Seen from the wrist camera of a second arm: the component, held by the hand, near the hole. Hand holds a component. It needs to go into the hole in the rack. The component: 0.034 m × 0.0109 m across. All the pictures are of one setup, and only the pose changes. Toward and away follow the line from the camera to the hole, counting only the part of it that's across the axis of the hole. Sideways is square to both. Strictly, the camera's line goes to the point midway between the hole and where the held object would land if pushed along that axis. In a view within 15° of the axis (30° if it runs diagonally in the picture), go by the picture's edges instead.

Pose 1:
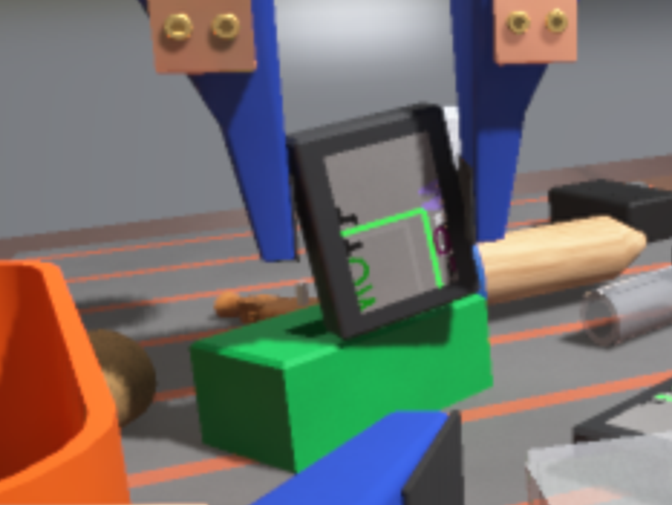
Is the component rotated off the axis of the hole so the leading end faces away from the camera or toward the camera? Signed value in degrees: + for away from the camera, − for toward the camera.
3

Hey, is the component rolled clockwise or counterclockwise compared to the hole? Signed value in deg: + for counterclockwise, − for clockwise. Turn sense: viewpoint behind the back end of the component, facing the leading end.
-18

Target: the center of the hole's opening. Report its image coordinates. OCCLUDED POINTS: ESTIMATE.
[360, 314]

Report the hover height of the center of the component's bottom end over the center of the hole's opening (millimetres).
2.8 mm

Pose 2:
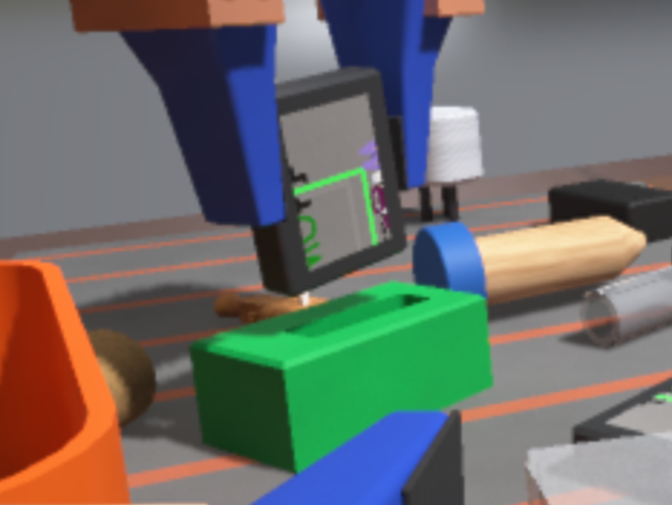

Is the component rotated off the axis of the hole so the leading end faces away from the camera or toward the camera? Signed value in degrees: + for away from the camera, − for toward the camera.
6

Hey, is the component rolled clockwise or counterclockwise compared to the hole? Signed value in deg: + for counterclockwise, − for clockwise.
0

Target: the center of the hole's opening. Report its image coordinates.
[360, 314]

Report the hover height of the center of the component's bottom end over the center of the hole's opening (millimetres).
11.2 mm

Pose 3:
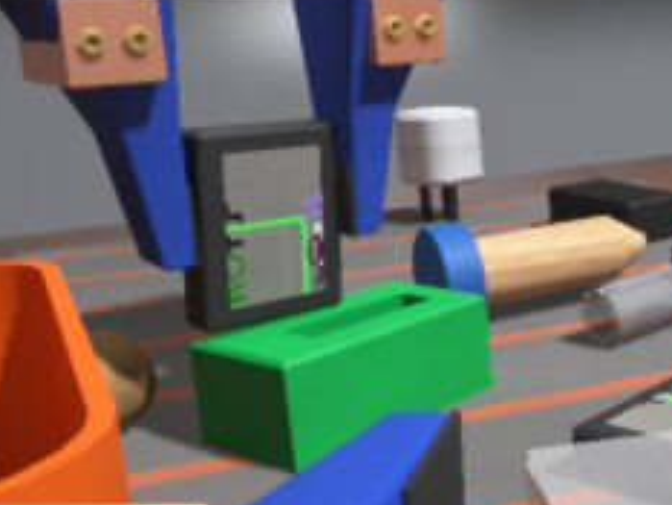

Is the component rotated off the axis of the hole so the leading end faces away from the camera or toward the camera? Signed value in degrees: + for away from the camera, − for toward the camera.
2

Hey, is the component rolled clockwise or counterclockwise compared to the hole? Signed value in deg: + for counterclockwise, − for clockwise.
-5

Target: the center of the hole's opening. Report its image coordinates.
[360, 314]

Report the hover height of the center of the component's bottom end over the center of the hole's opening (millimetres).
1.2 mm

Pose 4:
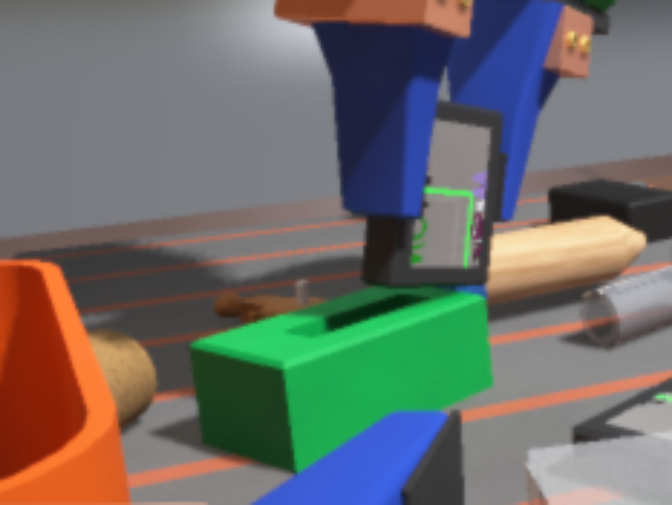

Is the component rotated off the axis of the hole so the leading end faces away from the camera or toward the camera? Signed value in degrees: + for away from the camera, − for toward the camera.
-8

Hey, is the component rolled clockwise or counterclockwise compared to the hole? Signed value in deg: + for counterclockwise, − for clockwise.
4

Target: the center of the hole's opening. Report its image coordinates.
[360, 314]

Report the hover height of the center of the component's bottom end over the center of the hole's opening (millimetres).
3.9 mm

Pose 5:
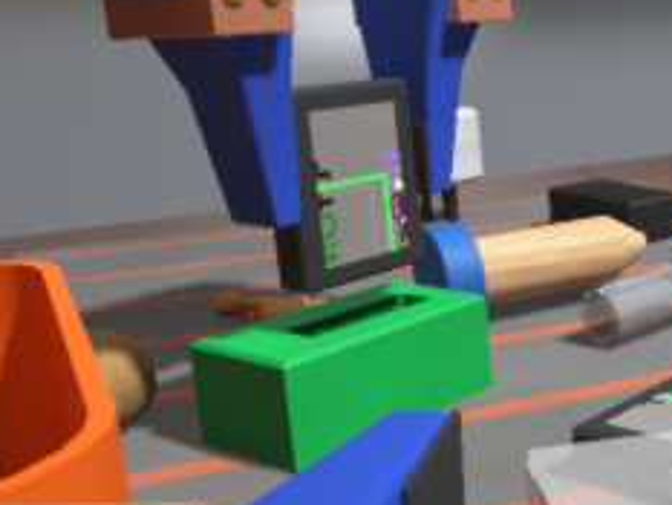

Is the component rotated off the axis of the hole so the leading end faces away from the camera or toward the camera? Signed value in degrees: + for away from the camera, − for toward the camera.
0

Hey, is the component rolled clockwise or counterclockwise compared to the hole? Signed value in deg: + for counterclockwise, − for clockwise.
0

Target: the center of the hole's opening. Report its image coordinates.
[360, 314]

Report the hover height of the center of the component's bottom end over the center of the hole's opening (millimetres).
9.4 mm

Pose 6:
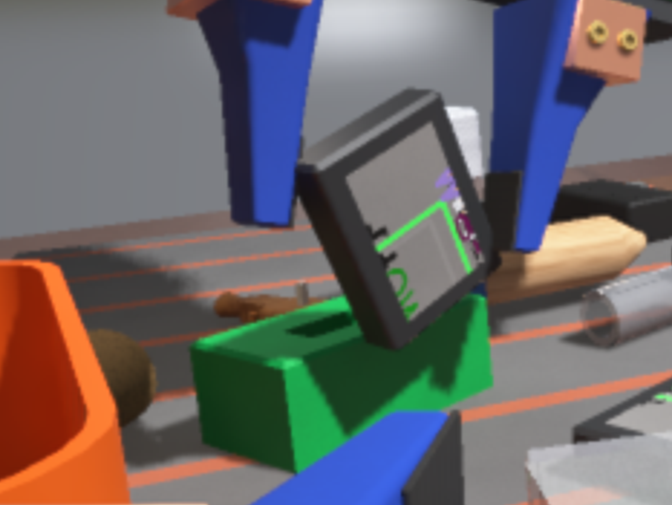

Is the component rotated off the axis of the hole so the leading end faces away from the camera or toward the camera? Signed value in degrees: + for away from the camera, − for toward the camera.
15

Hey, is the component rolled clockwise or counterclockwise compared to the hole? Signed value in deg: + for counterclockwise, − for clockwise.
-2

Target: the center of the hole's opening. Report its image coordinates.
[360, 314]

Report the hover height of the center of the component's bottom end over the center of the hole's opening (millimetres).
6.0 mm

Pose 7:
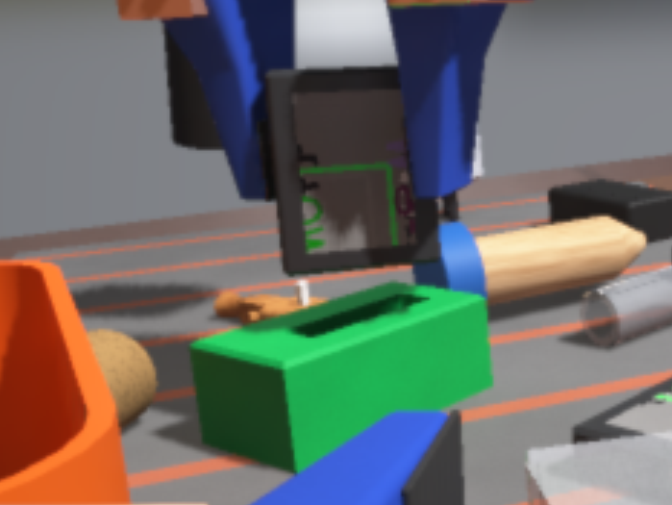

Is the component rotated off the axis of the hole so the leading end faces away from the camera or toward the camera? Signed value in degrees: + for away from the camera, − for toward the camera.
-1

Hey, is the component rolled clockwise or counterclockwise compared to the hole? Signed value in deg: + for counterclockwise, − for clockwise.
-38

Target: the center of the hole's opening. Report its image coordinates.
[360, 314]

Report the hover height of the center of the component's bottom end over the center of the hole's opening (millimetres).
13.3 mm

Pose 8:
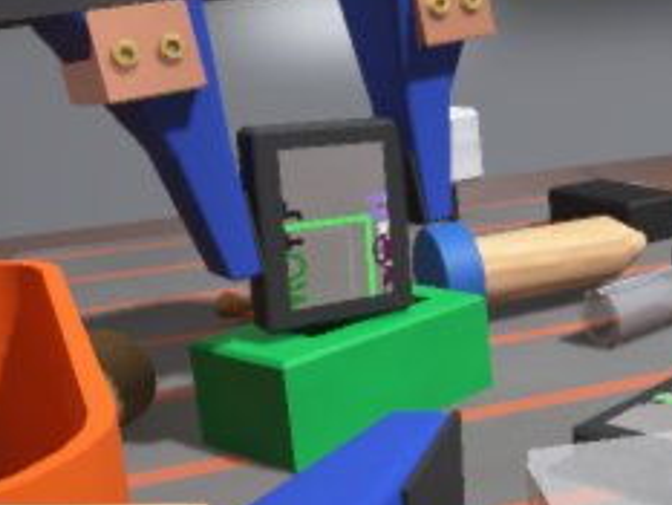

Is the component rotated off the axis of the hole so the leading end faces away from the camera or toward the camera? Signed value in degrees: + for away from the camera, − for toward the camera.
-1

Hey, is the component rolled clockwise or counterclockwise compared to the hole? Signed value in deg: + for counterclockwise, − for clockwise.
-16

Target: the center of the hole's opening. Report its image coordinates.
[360, 314]

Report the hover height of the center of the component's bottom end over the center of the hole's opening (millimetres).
1.5 mm
